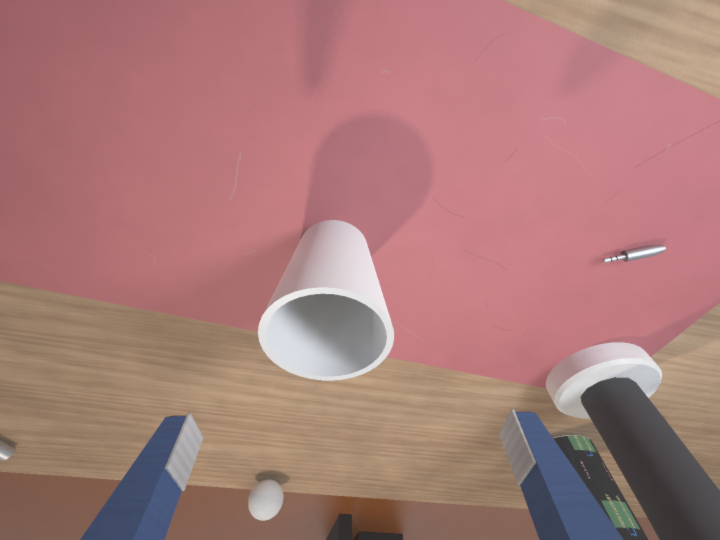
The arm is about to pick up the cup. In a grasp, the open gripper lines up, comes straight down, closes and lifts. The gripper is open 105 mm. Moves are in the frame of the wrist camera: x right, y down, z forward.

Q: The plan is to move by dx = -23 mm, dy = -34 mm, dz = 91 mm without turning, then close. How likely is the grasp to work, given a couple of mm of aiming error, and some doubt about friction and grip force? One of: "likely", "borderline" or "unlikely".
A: likely
